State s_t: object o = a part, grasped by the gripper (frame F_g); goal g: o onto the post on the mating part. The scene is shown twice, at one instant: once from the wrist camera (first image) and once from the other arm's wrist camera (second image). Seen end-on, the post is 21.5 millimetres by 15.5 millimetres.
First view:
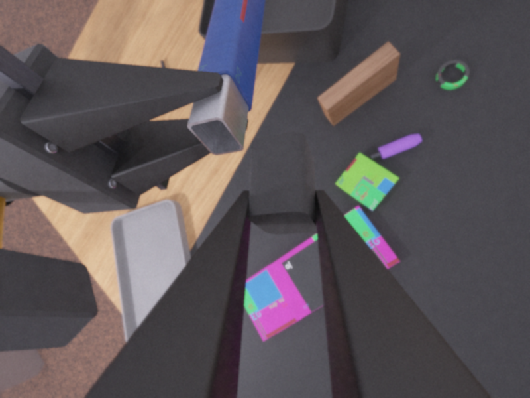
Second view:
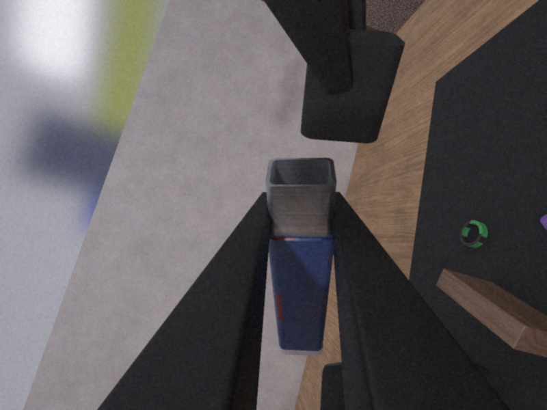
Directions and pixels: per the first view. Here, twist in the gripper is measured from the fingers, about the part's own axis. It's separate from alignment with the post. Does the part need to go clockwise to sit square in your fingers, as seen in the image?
Yes

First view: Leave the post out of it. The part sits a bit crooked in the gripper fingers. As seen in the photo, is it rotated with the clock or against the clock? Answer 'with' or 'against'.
against

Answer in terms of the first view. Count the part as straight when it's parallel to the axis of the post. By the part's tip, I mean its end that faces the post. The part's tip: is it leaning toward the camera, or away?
toward

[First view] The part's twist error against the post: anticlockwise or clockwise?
The twist error is clockwise.

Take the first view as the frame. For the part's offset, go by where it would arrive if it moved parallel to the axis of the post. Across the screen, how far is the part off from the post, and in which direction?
28 mm to the right

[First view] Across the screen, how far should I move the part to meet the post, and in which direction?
28 mm to the left

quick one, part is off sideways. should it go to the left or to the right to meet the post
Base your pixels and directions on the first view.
to the left

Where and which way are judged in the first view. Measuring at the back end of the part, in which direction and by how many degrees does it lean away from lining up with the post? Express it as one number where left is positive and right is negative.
-3°

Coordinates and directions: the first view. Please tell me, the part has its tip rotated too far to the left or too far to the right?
Too far to the left.

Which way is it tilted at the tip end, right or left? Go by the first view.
left

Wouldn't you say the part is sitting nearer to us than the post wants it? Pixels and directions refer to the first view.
No

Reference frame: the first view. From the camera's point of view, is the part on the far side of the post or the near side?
The far side
